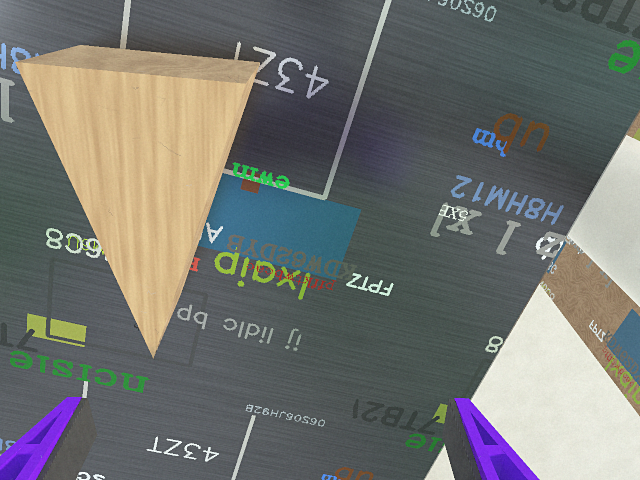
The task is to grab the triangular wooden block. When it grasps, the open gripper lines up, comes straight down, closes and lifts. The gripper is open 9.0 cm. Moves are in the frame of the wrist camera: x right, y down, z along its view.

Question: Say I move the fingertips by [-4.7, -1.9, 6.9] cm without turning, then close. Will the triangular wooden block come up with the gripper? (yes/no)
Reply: yes

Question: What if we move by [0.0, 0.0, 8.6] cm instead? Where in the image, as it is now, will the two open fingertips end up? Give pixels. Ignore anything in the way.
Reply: [184, 344] and [394, 345]

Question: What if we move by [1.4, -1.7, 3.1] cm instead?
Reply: [181, 327] and [464, 328]

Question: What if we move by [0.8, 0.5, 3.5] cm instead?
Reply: [166, 394] and [442, 395]

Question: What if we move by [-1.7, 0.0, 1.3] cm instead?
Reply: [54, 399] and [374, 400]
